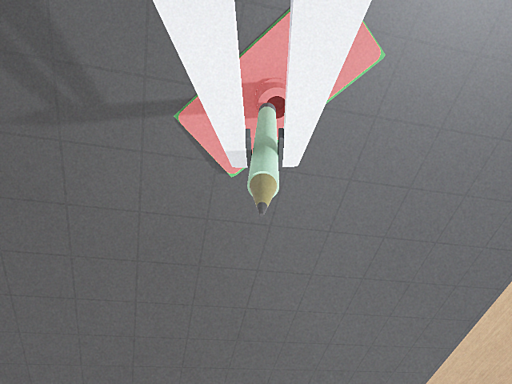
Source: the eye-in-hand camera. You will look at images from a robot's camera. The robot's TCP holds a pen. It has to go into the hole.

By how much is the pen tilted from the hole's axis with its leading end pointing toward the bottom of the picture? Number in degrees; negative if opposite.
0

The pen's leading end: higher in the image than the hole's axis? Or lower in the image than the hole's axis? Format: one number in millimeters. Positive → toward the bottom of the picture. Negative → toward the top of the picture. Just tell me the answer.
2

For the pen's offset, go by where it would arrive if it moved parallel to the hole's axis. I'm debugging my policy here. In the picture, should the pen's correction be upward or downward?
Upward

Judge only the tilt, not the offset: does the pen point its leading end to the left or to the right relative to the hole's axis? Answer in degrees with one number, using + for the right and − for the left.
1

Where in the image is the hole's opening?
[276, 107]

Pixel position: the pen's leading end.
[267, 110]

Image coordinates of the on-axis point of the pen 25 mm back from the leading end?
[266, 120]

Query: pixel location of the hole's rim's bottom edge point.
[276, 118]

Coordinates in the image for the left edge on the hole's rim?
[265, 107]

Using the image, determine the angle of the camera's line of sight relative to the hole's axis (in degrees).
12

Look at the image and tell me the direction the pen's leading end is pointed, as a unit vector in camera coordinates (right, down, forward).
[0.04, -0.42, 0.90]

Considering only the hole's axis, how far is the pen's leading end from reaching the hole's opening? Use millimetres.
Can't tell exactly from nearly end-on: about 0 to 18 mm. A side view would settle it.

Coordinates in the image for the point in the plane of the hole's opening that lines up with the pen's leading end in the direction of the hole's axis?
[267, 110]
